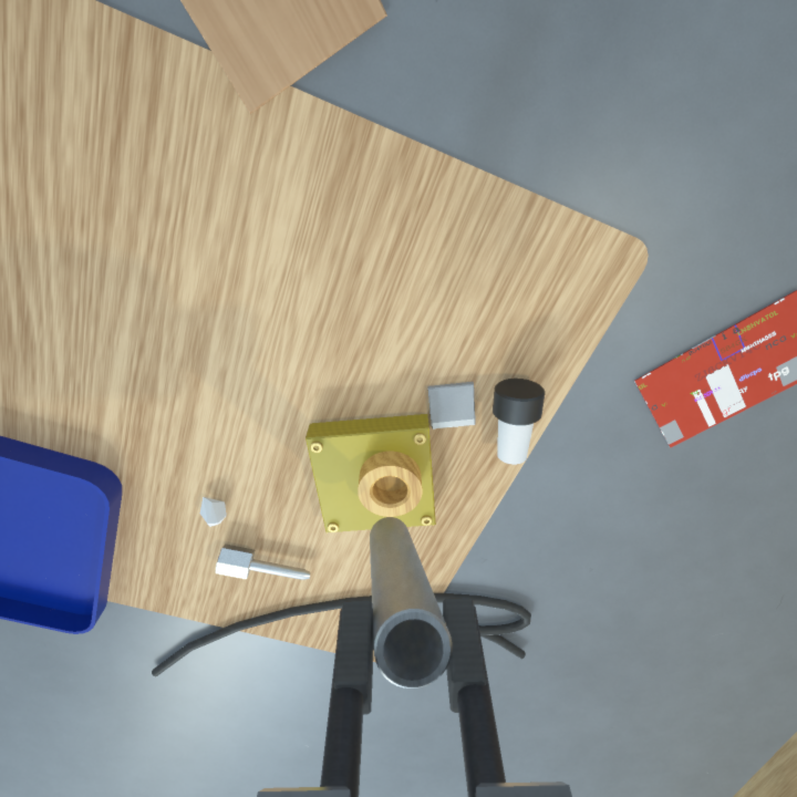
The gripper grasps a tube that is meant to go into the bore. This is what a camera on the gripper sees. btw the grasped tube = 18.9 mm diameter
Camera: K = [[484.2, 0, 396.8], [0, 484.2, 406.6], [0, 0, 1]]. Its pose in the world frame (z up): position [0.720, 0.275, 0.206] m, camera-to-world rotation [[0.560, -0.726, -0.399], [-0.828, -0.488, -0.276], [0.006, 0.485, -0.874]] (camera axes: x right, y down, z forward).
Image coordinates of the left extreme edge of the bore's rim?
x=372, y=492

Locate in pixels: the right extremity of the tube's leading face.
x=409, y=536

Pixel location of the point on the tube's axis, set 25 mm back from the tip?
x=392, y=551

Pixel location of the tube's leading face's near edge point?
x=389, y=516

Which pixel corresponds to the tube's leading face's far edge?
x=389, y=557

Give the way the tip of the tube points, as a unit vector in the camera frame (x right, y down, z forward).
[-0.07, 0.03, 1.00]

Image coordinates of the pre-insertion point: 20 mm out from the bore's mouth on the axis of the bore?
x=389, y=517

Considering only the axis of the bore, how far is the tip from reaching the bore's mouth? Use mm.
37.4 mm

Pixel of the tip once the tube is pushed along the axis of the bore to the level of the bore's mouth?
x=390, y=487

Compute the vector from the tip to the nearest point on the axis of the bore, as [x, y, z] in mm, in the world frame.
[-2.9, -1.9, 0.0]

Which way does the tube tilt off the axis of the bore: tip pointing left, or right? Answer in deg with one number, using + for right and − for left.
-3

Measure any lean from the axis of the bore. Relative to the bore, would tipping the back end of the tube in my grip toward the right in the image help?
No

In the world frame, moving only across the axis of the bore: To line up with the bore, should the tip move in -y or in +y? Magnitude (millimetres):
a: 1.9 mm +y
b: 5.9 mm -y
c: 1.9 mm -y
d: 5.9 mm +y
c

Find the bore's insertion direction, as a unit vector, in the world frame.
[0.00, 0.00, -1.00]

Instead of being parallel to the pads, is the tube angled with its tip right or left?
Left

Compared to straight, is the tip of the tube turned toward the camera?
No

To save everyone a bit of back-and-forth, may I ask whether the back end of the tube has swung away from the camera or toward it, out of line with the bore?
Toward

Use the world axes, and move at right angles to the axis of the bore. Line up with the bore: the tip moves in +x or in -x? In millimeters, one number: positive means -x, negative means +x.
2.9

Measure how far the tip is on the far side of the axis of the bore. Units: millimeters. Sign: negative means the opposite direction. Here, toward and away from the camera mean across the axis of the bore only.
-3.4

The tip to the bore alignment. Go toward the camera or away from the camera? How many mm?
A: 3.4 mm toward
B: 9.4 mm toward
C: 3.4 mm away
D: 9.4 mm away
C
